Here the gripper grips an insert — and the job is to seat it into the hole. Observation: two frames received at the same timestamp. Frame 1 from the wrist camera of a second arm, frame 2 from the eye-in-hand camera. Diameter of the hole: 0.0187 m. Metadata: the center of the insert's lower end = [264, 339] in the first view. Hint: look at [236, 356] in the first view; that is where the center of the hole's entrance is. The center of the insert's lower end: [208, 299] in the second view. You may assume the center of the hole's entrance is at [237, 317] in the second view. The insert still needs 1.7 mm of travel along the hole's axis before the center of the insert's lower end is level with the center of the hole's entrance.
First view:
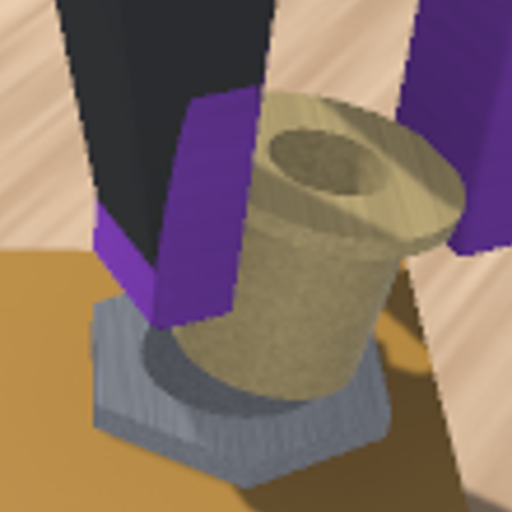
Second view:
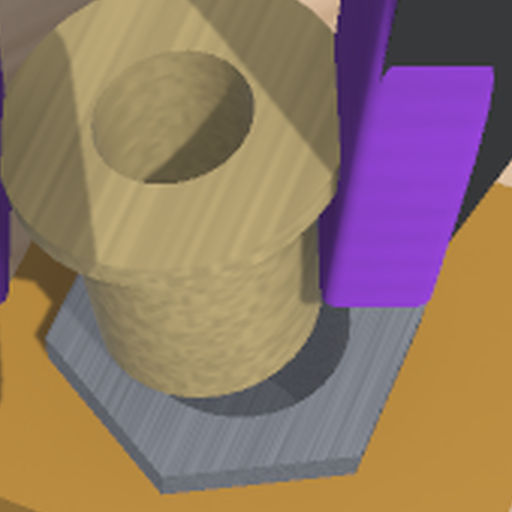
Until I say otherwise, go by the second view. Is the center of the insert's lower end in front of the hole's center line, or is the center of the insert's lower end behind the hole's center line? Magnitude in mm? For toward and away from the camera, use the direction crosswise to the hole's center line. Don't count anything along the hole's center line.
0.3 mm behind
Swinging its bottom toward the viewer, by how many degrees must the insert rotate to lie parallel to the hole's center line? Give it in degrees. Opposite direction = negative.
-1
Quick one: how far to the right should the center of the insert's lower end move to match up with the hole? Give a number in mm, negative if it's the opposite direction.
2.6
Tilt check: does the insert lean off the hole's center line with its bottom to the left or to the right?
right
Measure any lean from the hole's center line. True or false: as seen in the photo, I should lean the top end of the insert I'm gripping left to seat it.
False
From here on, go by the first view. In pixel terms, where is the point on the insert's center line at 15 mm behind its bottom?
[311, 211]
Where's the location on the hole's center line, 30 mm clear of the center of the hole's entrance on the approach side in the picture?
[275, 86]
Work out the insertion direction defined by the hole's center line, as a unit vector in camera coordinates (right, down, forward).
[0.03, 0.74, 0.67]
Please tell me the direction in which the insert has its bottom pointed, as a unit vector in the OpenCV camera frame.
[-0.14, 0.75, 0.65]
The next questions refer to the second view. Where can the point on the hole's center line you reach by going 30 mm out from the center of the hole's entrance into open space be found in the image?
[269, 36]
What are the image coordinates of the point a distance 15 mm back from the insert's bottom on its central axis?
[182, 170]
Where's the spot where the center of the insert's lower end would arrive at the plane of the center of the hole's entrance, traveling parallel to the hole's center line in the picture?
[207, 311]
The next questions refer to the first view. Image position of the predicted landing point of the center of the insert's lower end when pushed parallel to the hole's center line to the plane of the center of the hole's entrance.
[262, 353]
